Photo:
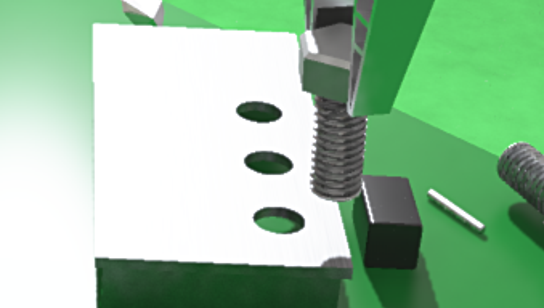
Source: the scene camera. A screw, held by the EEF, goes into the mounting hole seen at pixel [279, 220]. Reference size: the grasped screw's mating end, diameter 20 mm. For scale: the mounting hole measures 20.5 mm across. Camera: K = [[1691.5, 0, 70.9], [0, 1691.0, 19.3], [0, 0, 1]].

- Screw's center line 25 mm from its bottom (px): (339, 130)
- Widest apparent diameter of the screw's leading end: 49 px
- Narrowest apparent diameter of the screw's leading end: 25 px
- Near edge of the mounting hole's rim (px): (277, 234)
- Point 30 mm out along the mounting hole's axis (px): (287, 151)
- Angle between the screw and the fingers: 3°
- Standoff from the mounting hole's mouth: 18.3 mm
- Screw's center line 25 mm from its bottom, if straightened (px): (343, 130)
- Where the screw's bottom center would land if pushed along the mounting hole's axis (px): (329, 230)
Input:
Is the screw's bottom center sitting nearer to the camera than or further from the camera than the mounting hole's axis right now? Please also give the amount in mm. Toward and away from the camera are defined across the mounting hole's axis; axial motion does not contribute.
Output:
2.7 mm nearer
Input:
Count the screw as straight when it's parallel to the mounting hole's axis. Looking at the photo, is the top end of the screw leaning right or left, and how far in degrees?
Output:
Left, 3°
